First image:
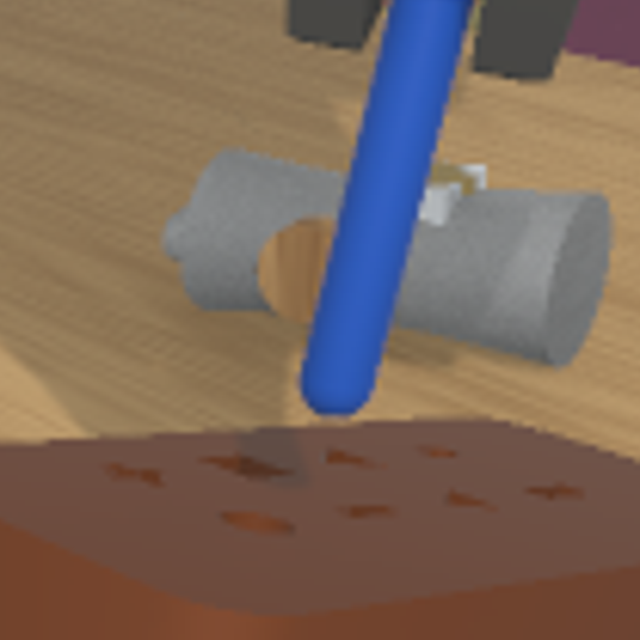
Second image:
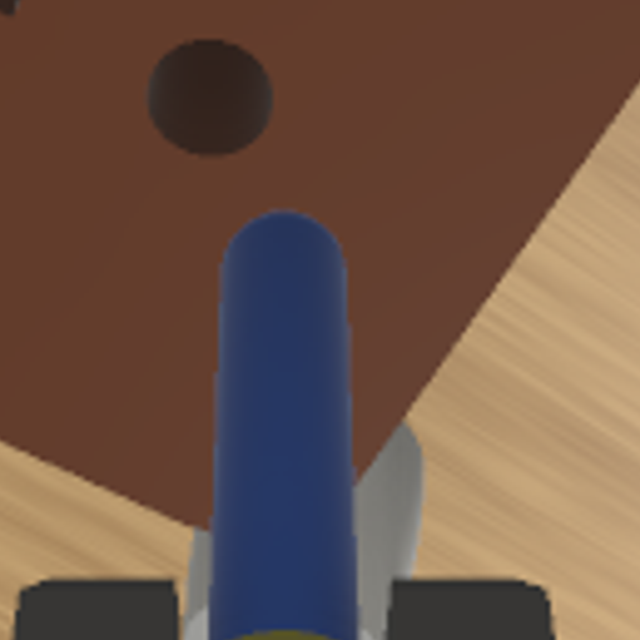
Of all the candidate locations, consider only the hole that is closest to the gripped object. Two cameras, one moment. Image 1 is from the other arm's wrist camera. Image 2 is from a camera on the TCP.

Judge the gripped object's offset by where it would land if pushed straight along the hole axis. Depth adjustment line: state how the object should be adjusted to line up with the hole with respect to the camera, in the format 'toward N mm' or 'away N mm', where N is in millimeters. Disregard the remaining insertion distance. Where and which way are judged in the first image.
away 3 mm
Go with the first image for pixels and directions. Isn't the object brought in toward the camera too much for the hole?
Yes
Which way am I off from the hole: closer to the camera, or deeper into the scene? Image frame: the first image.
Closer to the camera.
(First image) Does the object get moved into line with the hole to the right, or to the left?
left
